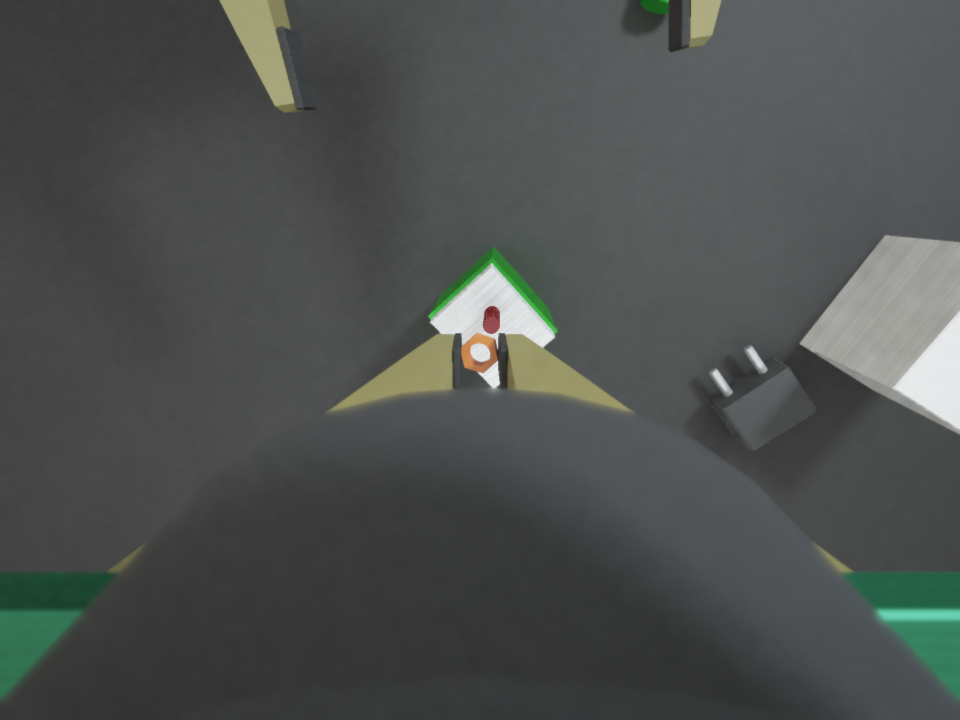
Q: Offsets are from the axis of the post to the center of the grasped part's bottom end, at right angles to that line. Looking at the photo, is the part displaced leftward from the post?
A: Yes
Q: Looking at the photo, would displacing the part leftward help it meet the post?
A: No
